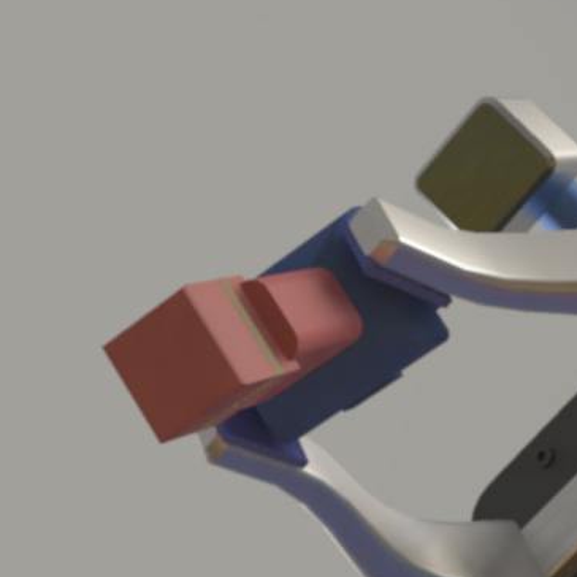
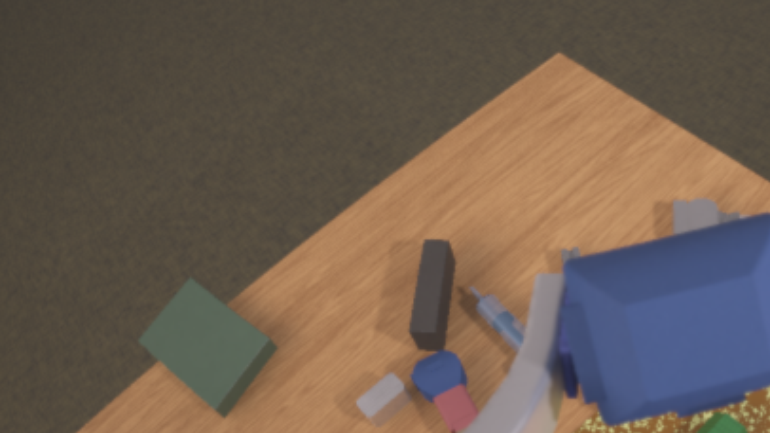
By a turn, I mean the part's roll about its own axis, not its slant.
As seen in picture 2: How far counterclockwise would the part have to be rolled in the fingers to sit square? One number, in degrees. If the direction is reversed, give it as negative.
-13.4

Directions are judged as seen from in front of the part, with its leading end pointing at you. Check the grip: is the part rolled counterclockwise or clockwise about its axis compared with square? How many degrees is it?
Clockwise, 13.4°

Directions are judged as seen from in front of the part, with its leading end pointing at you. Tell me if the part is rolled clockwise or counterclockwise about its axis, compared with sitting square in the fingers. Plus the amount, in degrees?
Clockwise, 13.4°
